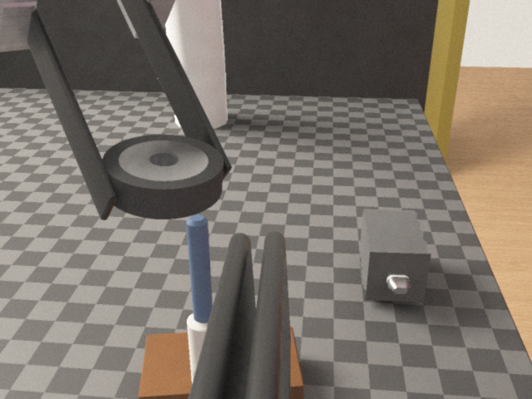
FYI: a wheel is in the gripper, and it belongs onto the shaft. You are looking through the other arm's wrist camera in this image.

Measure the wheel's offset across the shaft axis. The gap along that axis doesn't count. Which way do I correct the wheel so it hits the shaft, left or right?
right

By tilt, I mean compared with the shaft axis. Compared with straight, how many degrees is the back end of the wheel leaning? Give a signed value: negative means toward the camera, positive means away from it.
-4°

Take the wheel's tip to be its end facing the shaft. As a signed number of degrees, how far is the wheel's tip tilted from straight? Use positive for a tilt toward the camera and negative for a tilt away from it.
-4°

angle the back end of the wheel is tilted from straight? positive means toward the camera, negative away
+4°

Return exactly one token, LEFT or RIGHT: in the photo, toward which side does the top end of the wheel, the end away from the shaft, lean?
RIGHT

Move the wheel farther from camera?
Yes
